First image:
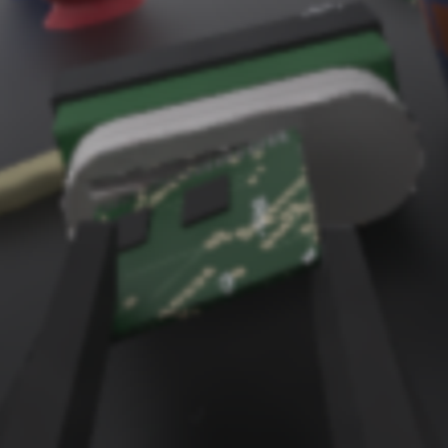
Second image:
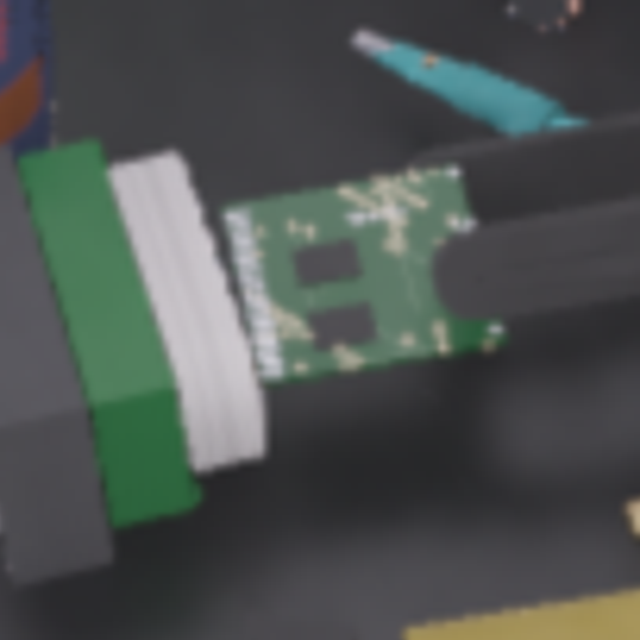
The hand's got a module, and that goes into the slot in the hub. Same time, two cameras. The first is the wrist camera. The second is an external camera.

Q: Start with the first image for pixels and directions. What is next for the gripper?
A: Tilt the module's rear end 4° right, pivoting on its leading end. Turn it 11° clockwise, as seen from its rear end. Then push it straight in.
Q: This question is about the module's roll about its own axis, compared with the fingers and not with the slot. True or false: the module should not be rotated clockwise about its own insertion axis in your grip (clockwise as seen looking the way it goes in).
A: False
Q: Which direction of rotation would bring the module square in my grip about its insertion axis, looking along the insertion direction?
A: Clockwise
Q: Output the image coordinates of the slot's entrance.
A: (195, 164)
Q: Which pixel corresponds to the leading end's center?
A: (196, 170)
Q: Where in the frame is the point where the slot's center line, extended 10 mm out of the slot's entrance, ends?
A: (198, 188)
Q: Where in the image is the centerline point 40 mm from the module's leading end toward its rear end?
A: (187, 300)
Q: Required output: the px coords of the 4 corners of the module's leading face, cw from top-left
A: (97, 205), (294, 126), (298, 134), (101, 213)
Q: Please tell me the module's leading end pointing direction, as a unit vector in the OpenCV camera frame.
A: [0.02, -0.29, 0.96]
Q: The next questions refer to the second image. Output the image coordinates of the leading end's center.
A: (241, 295)
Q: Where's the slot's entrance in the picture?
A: (226, 299)
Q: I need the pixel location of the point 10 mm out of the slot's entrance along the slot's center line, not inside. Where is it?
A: (281, 286)
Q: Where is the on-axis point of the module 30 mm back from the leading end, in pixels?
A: (410, 265)
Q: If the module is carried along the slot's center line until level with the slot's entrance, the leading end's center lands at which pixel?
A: (226, 299)
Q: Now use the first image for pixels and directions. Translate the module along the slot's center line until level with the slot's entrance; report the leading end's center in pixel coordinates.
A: (195, 164)
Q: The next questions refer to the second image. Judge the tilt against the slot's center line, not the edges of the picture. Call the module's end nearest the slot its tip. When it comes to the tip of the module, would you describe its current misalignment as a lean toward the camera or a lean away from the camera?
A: Away
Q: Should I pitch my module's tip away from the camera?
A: No.
